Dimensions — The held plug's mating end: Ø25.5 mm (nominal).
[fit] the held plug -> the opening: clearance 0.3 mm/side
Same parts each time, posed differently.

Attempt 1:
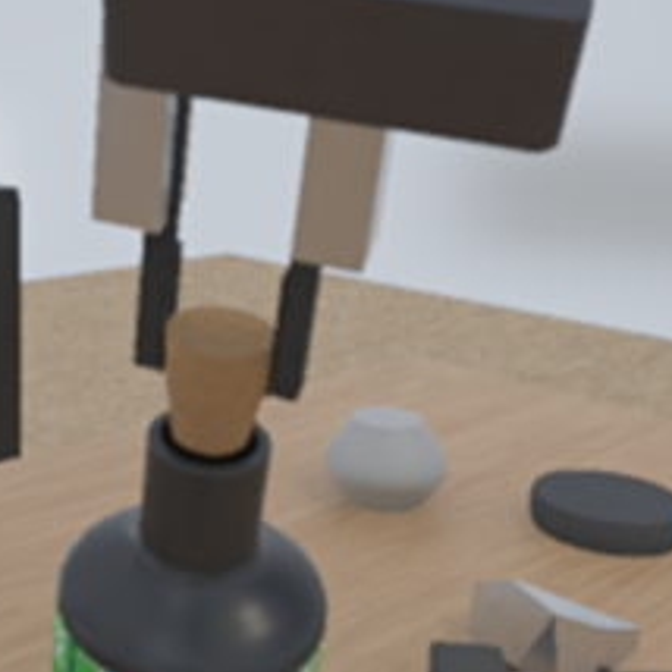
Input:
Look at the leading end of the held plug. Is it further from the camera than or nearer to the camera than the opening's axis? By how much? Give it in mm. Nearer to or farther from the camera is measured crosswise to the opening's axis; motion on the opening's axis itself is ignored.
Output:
0.0 mm

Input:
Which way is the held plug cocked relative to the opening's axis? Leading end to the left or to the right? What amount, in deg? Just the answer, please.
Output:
0.0 degrees
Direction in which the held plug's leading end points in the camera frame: [-0.08, 0.91, 0.41]

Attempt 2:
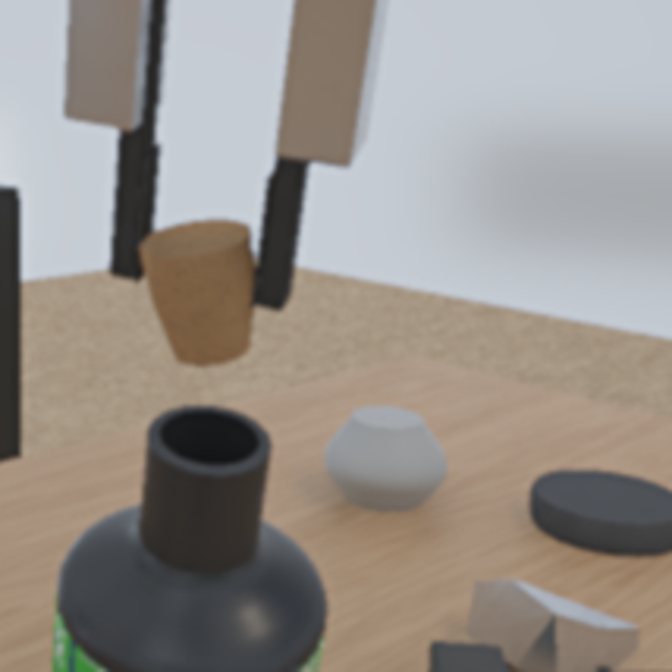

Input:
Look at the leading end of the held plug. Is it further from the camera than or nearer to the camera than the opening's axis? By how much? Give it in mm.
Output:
Nearer, 0.9 mm

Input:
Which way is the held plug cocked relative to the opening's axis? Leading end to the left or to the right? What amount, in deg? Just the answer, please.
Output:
Right, 13.5 degrees
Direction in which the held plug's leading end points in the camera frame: [0.15, 0.93, 0.33]

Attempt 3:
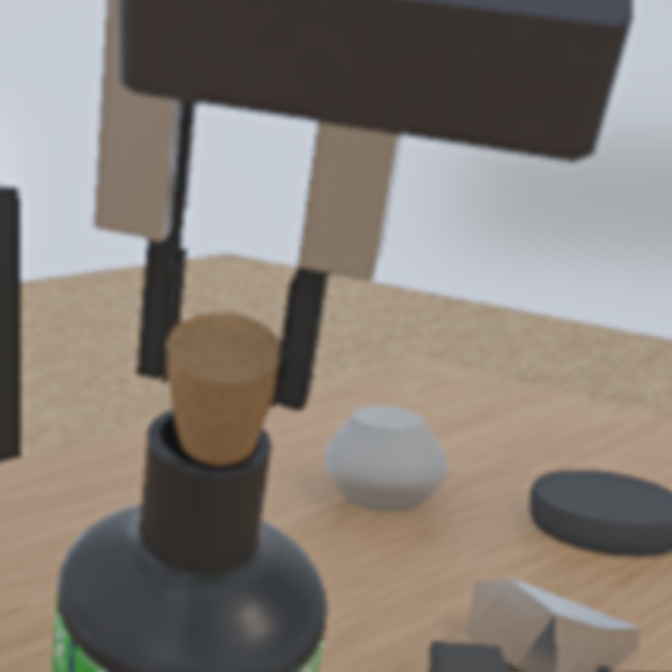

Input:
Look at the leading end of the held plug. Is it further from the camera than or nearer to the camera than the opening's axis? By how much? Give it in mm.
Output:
Nearer, 2.7 mm

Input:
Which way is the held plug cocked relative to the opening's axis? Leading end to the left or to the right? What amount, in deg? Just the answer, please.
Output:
Right, 2.6 degrees
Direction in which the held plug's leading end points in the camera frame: [-0.01, 0.82, 0.57]

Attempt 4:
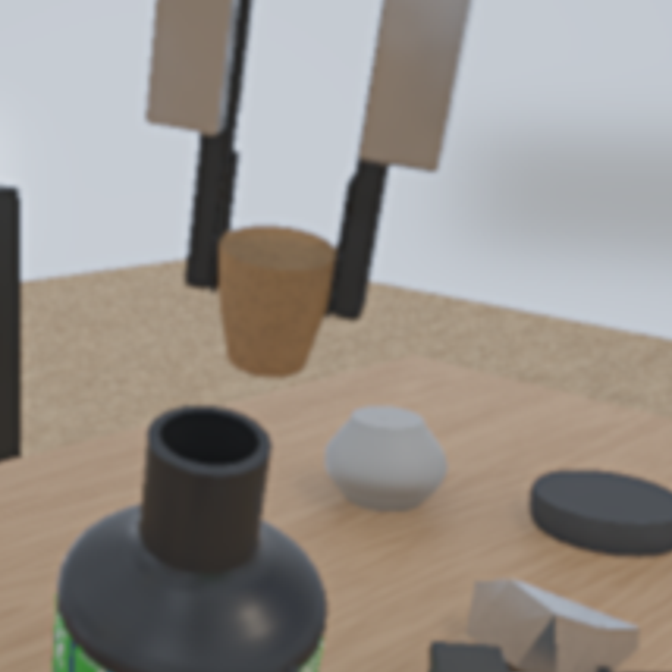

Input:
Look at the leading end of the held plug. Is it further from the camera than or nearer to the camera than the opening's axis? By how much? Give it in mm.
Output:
Nearer, 4.5 mm

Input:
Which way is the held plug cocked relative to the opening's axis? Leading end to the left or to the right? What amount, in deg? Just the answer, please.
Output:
Right, 1.3 degrees
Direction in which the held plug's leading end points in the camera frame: [-0.05, 0.91, 0.41]

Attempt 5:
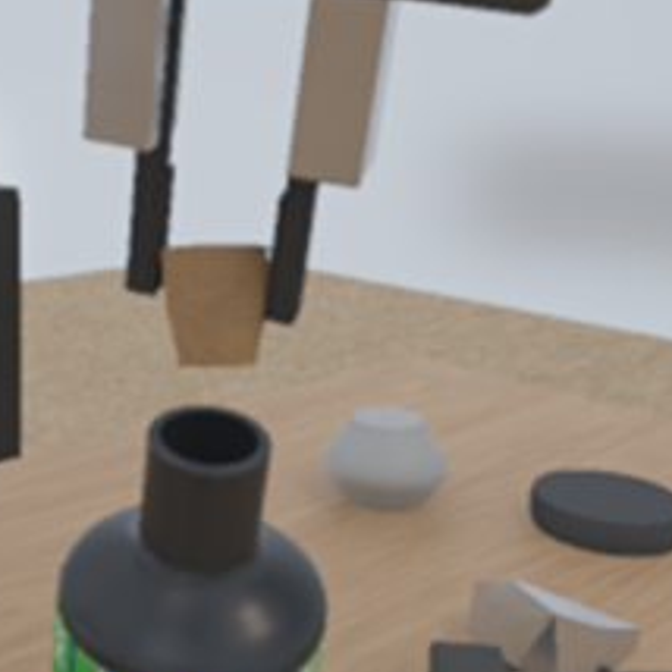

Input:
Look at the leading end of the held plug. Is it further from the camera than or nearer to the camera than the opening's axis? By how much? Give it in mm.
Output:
Further, 0.1 mm

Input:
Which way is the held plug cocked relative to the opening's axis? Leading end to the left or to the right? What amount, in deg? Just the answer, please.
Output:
Right, 7.7 degrees
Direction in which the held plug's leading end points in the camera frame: [0.02, 1.00, -0.06]

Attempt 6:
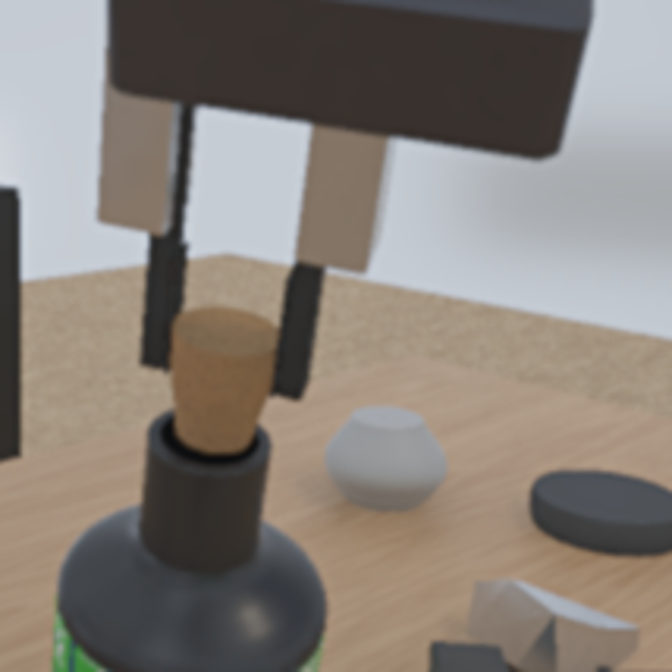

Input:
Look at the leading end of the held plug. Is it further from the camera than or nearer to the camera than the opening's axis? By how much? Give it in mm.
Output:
Further, 1.7 mm

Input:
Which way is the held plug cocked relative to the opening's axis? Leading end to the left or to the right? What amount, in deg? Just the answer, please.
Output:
Left, 1.0 degrees
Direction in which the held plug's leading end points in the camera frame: [-0.09, 0.91, 0.39]
